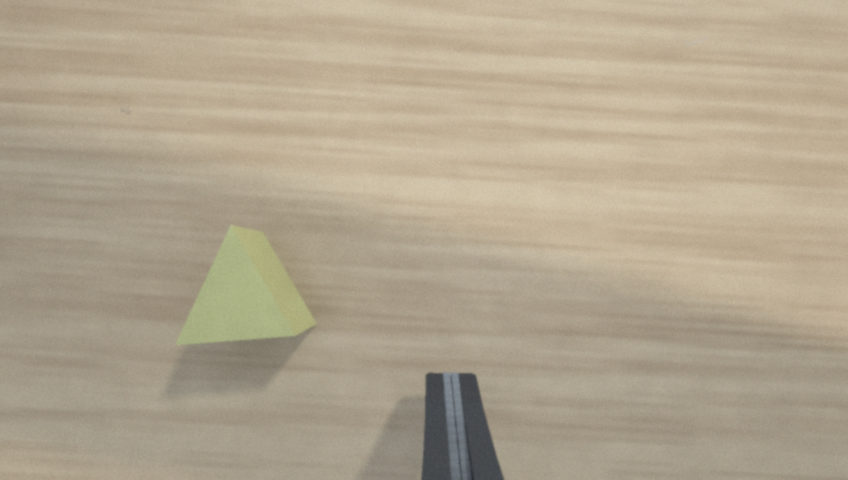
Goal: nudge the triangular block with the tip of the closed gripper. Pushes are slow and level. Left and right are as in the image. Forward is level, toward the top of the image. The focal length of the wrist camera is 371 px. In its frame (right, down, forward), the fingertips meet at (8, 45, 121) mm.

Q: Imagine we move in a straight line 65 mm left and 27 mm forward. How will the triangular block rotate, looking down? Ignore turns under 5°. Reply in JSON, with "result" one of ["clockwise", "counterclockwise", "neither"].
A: {"result": "clockwise"}

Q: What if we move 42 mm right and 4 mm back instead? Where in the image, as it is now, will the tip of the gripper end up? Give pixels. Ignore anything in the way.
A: (578, 392)

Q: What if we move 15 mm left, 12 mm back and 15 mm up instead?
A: (399, 438)

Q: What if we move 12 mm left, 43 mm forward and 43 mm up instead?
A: (409, 236)

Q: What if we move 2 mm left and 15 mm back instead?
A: (443, 427)

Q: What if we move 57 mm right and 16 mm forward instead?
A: (621, 329)
